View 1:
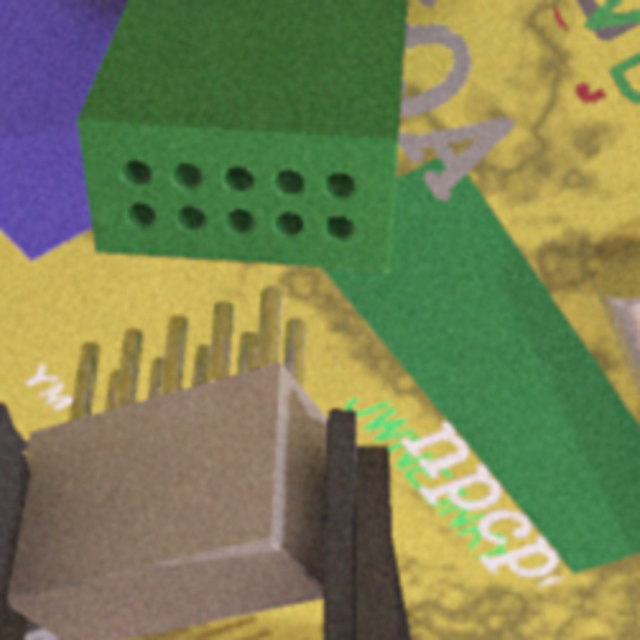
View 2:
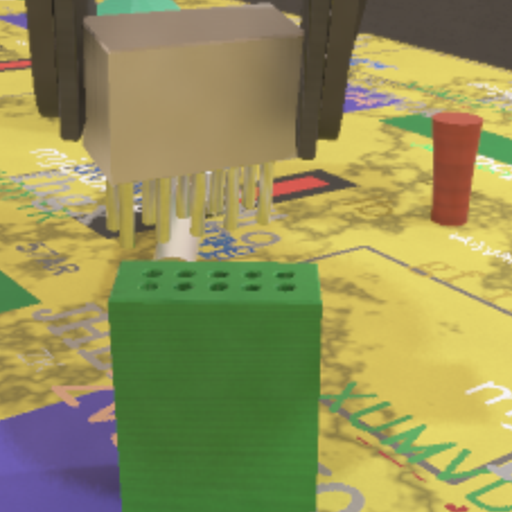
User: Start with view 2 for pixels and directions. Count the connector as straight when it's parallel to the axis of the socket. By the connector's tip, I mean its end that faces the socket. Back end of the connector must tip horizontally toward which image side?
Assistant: Left
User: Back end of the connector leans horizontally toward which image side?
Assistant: Right
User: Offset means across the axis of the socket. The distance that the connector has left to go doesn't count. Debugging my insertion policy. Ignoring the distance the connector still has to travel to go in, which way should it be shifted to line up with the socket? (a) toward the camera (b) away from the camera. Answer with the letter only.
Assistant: b
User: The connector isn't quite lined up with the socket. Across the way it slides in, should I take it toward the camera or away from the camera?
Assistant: away
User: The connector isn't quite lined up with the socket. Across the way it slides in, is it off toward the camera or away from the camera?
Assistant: toward
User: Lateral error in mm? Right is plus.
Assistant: -3.8 mm
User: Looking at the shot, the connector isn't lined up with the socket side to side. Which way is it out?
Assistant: Left
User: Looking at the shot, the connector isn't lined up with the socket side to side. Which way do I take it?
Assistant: Right
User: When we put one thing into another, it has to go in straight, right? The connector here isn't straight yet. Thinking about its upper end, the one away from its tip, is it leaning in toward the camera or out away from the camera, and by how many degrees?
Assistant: In toward the camera, 10.9 degrees.
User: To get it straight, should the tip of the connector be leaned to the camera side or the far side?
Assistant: Lean it 10.9° to the camera side.
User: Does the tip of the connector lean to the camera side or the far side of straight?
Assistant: It leans to the far side, by 10.9°.
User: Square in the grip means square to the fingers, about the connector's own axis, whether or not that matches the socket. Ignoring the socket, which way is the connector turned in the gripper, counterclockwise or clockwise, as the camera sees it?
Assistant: It's turned counterclockwise in the gripper.
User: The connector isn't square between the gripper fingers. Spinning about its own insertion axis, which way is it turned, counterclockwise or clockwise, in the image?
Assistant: counterclockwise
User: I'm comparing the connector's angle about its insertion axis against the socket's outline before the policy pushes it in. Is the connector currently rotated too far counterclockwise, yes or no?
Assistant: Yes.
